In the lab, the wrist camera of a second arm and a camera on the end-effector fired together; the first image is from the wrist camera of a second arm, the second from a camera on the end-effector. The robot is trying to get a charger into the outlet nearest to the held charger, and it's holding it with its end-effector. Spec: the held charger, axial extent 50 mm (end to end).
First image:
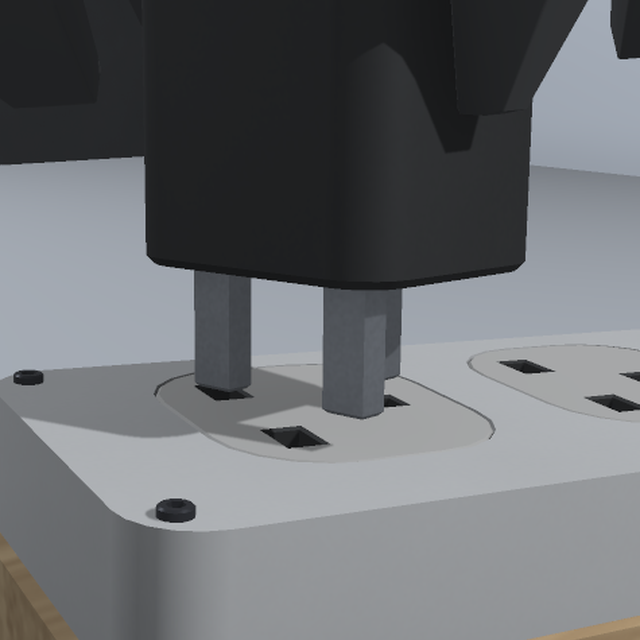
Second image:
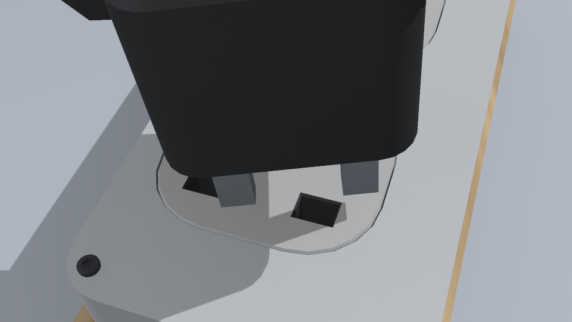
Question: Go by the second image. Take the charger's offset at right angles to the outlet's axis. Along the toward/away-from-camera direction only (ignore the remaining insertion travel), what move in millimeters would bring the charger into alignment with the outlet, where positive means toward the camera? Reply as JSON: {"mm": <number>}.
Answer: {"mm": -2.1}
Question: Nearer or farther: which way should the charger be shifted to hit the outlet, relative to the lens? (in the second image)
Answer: Farther
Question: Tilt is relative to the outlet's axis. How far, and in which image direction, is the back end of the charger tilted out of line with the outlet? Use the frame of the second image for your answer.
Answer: 4° to the left
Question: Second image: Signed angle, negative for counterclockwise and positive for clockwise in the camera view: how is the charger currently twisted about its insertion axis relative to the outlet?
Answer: -21°
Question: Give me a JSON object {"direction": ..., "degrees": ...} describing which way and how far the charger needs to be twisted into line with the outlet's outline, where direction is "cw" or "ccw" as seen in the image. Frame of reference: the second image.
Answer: {"direction": "cw", "degrees": 21}
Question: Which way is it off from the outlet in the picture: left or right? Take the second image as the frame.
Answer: Right
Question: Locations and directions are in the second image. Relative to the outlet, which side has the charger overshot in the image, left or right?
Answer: Right
